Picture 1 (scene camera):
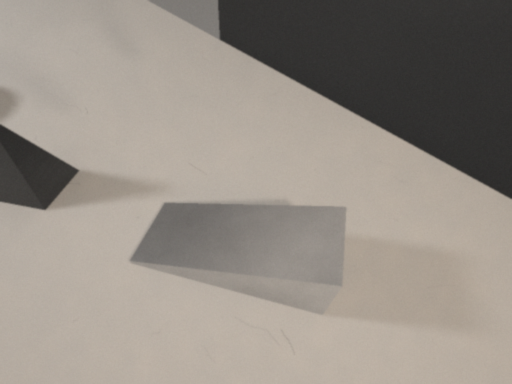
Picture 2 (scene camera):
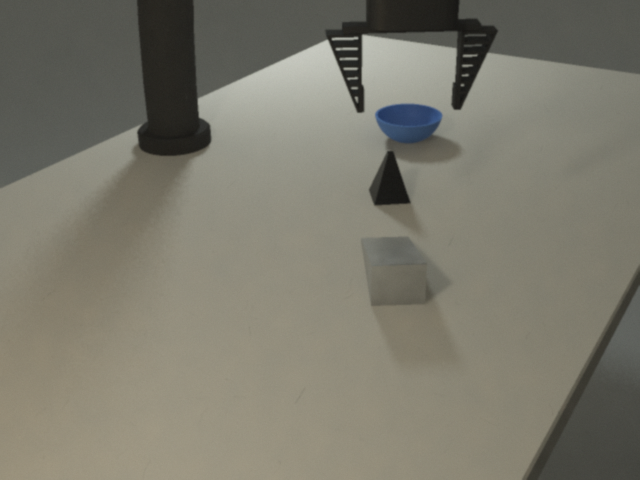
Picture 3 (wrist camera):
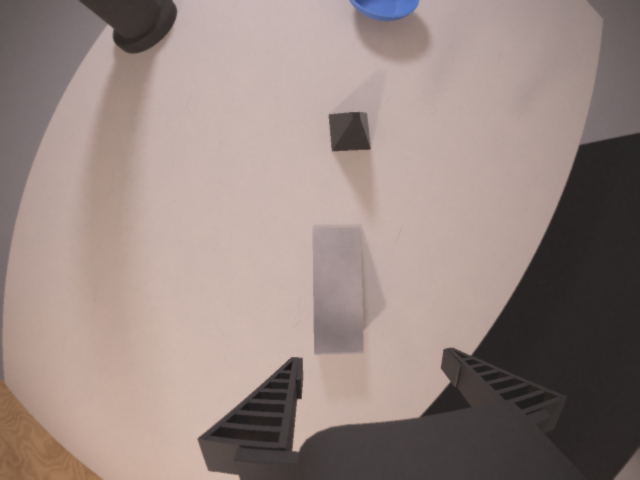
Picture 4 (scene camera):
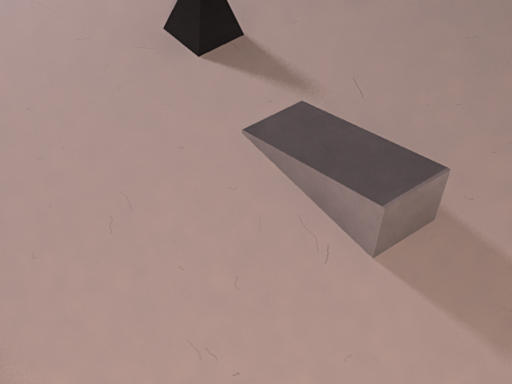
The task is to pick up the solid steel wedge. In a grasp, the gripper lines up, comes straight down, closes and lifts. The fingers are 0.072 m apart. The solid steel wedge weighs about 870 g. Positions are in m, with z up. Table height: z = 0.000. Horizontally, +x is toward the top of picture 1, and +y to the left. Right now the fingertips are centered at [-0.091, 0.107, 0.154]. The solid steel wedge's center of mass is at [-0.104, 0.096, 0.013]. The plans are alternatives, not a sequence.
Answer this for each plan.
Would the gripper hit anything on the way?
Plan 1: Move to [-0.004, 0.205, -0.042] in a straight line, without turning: Yes.
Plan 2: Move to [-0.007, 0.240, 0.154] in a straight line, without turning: No.
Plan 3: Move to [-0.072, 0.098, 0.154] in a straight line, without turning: No.
